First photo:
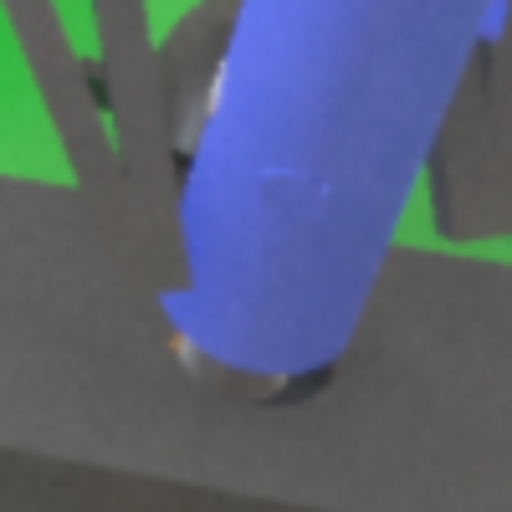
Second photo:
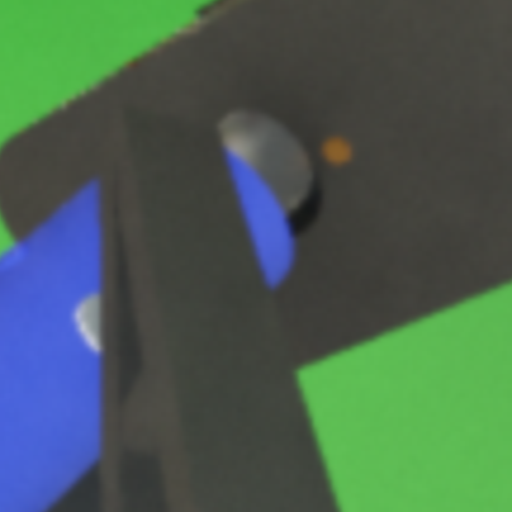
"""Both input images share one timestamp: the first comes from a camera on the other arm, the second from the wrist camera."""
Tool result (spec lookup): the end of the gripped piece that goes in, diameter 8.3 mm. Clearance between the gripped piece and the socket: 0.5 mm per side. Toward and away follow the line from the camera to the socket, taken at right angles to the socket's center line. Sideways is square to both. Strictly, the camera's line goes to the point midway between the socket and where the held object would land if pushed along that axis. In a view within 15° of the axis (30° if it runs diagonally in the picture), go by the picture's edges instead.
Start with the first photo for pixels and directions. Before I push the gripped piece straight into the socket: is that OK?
Not yet. Swing the gripped piece's rear end 18 degrees to the left, pivoting on its leading end. Move the gripped piece 3.3 mm to the right and 1.1 mm further from the camera. Then slide it straight in.
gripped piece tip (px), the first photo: (233, 363)
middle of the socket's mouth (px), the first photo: (277, 361)
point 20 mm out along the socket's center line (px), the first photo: (264, 168)
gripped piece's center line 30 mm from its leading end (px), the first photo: (347, 54)
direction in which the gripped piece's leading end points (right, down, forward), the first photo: [-0.29, 0.62, 0.73]
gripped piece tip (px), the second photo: (270, 153)
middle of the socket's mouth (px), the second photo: (269, 182)
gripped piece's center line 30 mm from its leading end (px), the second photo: (3, 400)
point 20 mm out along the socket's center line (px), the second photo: (123, 293)
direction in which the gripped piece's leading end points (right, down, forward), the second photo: [0.66, -0.56, 0.50]
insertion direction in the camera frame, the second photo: [0.57, -0.37, 0.73]
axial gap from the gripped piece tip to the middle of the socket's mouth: 1.4 mm
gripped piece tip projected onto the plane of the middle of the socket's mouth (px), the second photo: (279, 146)
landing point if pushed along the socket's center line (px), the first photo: (234, 375)
